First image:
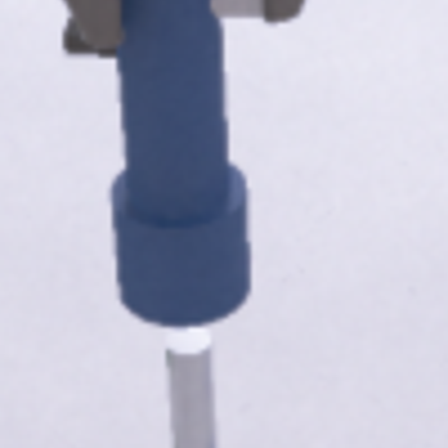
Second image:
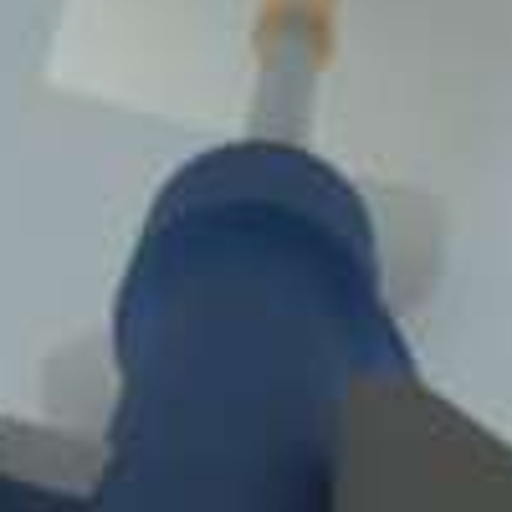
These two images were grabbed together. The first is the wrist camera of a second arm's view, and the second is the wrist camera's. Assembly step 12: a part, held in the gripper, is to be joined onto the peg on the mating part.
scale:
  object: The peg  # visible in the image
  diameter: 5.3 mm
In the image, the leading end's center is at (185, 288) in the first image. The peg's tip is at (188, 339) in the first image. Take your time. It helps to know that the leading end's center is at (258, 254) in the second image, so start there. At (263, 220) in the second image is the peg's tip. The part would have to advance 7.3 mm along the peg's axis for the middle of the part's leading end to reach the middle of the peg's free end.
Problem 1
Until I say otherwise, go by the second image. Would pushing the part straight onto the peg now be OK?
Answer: Yes. It's lined up and straight, so push it straight on.
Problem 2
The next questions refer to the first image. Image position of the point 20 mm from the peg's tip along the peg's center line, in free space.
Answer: (179, 196)
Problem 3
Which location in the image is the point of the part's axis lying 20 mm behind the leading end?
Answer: (175, 140)
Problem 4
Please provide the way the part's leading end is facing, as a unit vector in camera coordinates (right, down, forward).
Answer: [0.03, 0.84, 0.55]
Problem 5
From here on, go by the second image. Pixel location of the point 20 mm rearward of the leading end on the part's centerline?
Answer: (238, 373)
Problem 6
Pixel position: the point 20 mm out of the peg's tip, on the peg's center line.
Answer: (246, 325)
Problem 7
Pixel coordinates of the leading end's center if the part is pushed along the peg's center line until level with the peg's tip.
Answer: (263, 220)
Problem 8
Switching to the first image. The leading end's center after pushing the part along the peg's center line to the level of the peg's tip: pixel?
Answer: (188, 339)
